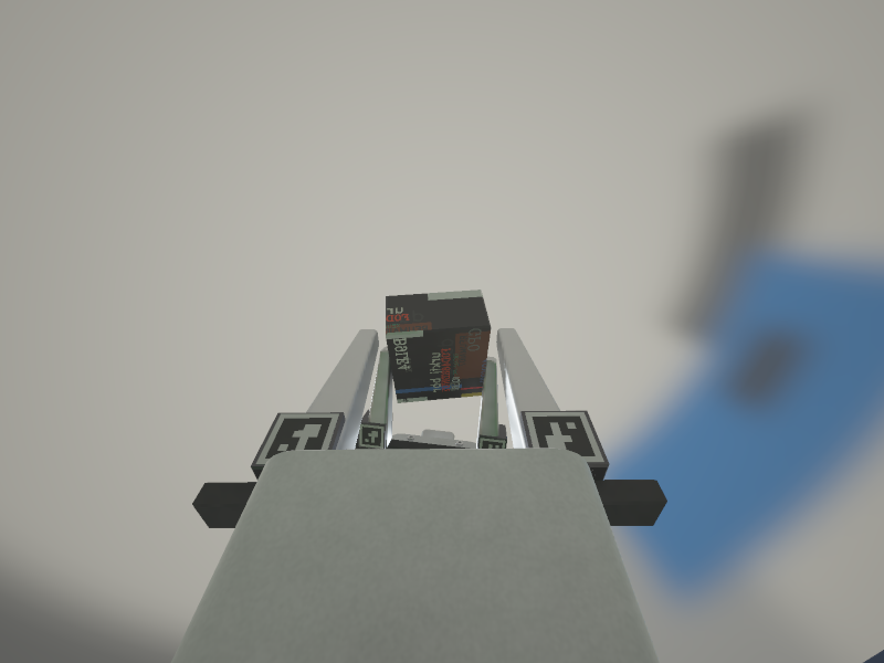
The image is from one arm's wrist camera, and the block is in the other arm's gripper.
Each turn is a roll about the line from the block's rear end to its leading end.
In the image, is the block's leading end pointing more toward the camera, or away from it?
toward
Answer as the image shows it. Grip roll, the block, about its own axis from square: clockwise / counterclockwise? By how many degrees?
counterclockwise, 13°
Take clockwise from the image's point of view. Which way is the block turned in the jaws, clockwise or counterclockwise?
counterclockwise
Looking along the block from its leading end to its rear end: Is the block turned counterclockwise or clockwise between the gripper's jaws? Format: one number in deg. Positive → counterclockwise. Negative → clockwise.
13
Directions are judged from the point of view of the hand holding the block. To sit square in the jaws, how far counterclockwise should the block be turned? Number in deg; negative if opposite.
13
